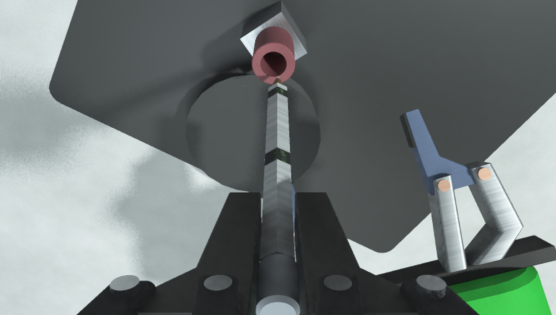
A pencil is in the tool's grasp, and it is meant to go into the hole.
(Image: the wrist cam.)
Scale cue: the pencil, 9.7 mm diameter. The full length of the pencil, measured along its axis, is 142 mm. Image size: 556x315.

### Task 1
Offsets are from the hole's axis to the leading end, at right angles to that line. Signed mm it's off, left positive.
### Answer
-2.4 mm
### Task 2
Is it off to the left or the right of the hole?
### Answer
right
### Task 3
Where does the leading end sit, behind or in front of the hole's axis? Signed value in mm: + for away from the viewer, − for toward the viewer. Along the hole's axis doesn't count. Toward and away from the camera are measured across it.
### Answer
4.0
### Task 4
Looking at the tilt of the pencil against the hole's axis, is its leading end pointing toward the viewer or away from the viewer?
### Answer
away
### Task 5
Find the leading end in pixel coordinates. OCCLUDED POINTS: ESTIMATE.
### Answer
(277, 77)
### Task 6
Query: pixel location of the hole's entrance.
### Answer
(273, 64)
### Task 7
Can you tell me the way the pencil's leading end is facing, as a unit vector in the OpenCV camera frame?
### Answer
[0.00, -0.52, 0.86]
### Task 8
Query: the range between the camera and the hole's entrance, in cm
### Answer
22.2 cm
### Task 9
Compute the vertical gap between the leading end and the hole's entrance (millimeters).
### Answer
6.8
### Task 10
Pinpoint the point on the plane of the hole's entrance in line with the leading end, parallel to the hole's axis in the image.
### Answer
(278, 71)
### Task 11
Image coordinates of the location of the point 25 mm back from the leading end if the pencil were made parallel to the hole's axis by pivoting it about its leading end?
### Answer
(277, 99)
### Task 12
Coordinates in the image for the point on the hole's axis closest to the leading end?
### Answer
(273, 69)
